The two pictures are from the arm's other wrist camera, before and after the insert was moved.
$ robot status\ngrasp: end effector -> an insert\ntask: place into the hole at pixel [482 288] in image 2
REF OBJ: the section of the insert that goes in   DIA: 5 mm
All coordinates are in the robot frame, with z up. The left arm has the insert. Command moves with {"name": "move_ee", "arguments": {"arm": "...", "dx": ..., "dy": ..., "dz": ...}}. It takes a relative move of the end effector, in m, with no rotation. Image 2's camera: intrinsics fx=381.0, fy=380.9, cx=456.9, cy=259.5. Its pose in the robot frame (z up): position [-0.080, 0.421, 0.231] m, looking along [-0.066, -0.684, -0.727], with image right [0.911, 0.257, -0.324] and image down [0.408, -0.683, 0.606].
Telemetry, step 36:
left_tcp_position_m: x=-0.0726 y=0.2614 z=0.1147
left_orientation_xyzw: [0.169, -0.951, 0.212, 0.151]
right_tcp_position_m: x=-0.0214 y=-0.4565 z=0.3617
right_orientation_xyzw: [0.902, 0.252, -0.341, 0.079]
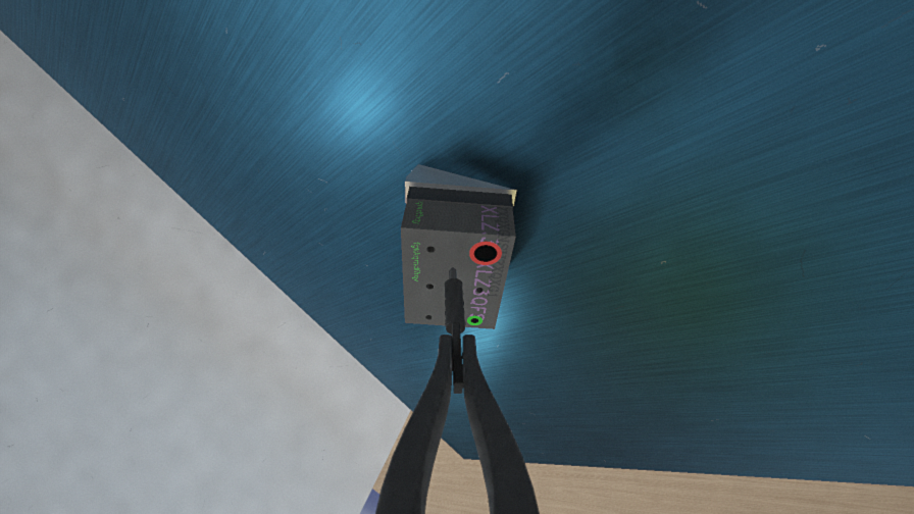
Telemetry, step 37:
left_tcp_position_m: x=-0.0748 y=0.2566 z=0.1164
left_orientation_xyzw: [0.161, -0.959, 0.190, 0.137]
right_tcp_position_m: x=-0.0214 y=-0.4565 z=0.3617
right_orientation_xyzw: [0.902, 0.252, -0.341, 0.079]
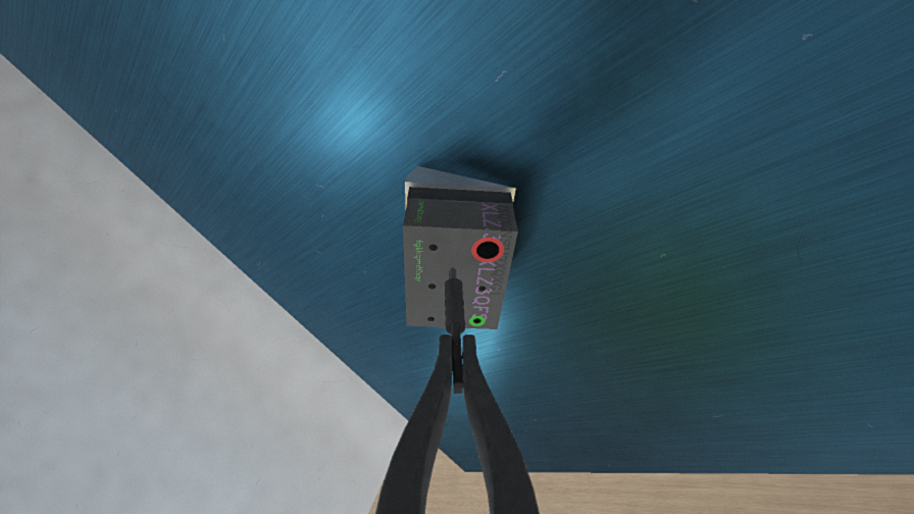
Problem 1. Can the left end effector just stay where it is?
{"name": "move_ee", "arguments": {"arm": "left", "dx": 0.0000, "dy": 0.0000, "dz": 0.0000}}

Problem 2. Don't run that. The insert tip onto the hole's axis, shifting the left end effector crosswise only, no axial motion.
{"name": "move_ee", "arguments": {"arm": "left", "dx": 0.0242, "dy": -0.0173, "dz": -0.0069}}

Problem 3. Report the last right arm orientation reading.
[0.902, 0.252, -0.341, 0.079]
